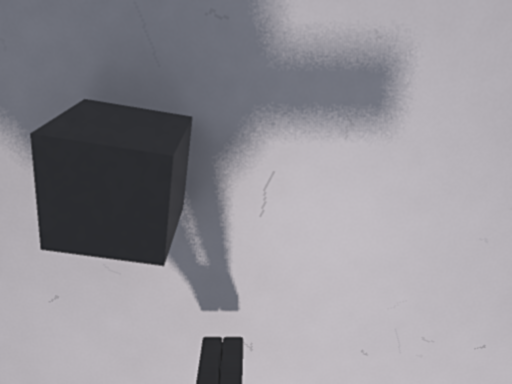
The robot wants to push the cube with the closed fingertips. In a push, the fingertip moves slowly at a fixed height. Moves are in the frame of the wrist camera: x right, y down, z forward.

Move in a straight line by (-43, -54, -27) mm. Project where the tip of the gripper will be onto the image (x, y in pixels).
(57, 184)

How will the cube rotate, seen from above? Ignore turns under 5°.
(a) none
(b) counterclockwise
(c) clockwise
c
